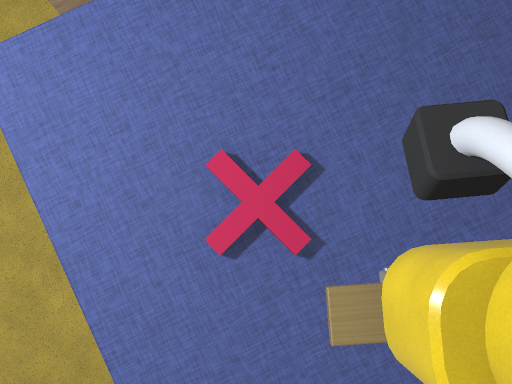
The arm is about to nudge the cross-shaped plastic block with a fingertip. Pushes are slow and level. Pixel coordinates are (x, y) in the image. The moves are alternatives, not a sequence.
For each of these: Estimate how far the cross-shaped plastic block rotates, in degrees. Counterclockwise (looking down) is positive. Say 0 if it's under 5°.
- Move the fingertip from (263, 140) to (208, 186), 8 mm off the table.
35
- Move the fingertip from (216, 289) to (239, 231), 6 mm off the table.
-14
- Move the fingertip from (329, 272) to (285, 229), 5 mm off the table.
0
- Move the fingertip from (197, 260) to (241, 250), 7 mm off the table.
18
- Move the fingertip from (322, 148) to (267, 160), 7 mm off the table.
22
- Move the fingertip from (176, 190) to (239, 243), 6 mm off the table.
29
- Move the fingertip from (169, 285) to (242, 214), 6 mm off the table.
0
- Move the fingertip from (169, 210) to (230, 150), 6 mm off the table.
-27
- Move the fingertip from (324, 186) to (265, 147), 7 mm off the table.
40
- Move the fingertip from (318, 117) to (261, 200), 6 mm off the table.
0
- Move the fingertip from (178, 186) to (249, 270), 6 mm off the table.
43
